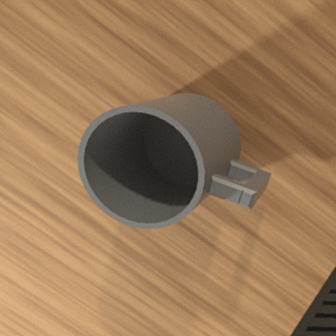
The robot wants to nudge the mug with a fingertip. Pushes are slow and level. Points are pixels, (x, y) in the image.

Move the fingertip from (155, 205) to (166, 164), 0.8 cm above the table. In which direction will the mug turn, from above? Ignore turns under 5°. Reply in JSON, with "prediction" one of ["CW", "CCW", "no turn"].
{"prediction": "CW"}
